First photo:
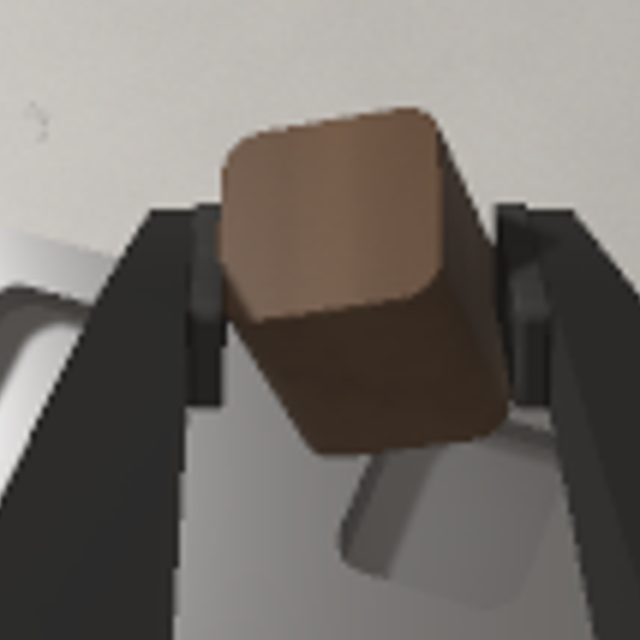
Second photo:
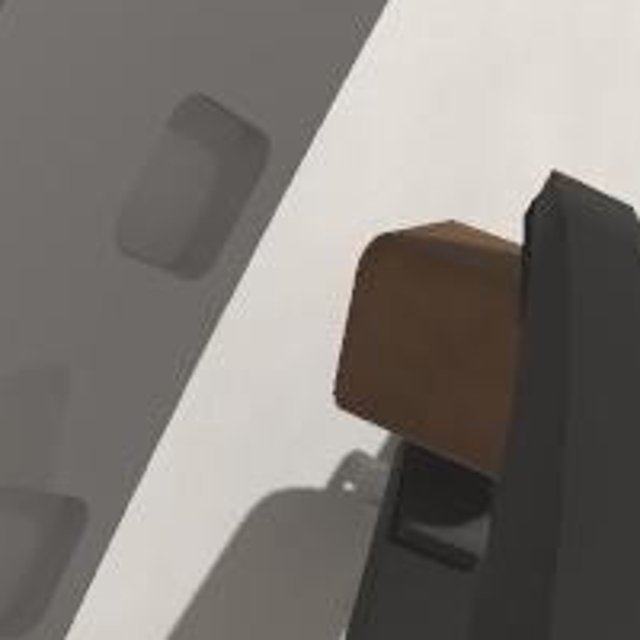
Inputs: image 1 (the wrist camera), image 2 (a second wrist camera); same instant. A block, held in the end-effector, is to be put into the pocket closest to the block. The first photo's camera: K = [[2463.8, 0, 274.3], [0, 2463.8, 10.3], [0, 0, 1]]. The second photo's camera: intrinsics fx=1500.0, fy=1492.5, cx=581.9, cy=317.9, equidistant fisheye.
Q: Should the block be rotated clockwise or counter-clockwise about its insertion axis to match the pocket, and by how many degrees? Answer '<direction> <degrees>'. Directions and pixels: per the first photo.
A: clockwise 23
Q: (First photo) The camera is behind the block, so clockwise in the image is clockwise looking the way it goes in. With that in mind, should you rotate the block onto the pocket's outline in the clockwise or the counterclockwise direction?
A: Rotate it in the clockwise direction.
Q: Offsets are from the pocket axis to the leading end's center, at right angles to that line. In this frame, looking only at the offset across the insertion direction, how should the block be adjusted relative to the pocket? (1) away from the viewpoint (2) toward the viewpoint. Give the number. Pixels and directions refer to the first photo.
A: 1
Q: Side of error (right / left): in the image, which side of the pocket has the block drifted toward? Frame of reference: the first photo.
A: Right
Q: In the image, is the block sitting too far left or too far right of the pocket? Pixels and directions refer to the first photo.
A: Right
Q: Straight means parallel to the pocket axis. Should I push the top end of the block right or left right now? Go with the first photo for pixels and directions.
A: Right
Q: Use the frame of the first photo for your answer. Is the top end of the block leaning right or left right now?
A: Left
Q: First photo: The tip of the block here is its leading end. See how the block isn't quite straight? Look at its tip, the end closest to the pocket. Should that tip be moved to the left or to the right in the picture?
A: Left
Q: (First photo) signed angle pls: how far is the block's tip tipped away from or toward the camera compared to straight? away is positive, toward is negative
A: -3°
